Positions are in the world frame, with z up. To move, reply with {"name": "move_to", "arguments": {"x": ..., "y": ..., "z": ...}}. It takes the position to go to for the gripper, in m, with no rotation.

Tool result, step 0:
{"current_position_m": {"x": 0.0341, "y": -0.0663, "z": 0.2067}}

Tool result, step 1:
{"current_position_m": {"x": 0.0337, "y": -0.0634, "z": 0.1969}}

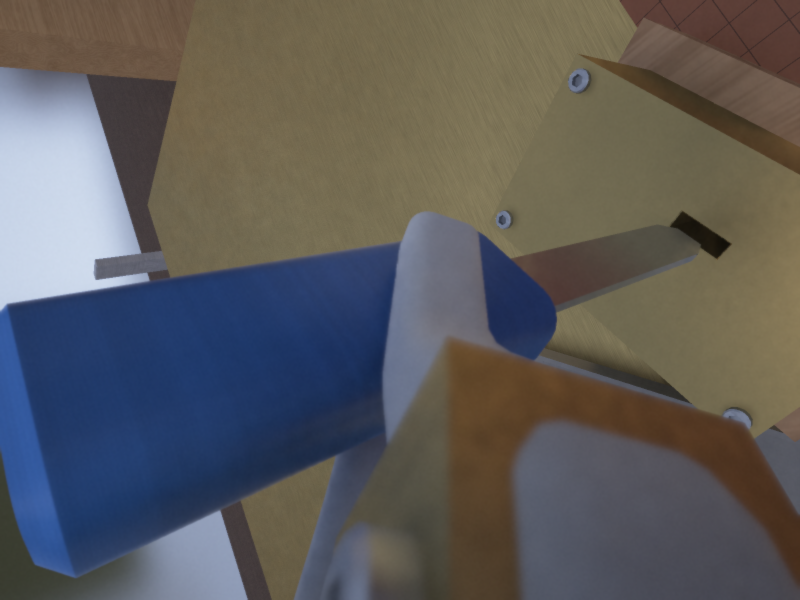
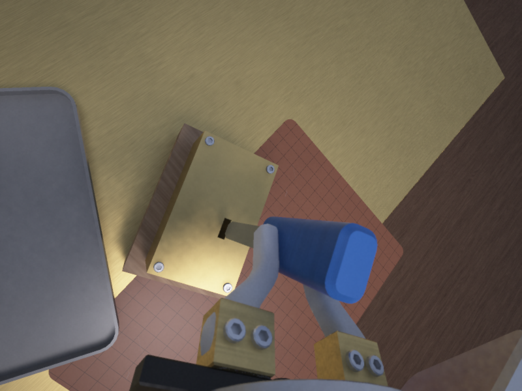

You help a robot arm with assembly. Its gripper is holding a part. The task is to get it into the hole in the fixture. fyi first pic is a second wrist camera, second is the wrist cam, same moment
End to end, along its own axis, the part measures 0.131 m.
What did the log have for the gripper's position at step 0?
{"x": 0.0341, "y": -0.0663, "z": 0.2067}
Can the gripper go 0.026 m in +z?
{"name": "move_to", "arguments": {"x": 0.0337, "y": -0.0634, "z": 0.2229}}
